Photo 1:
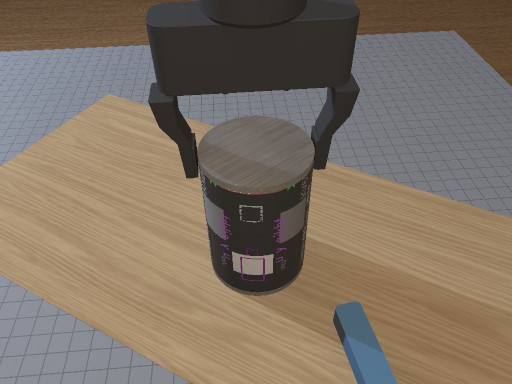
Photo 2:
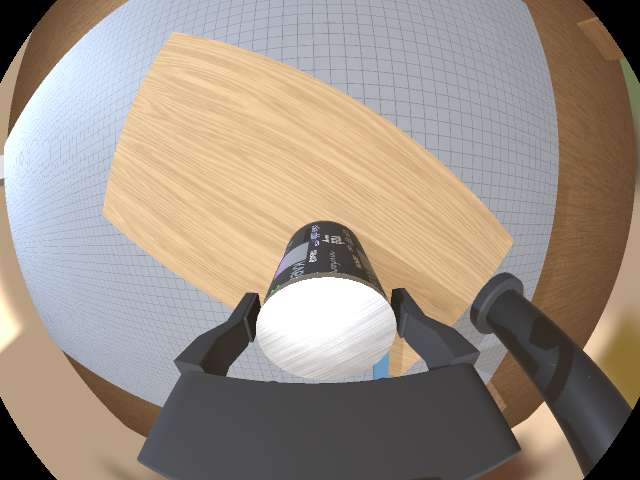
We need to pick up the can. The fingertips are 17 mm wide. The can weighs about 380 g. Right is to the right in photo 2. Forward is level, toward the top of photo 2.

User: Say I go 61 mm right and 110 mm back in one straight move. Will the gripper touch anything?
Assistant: Yes.
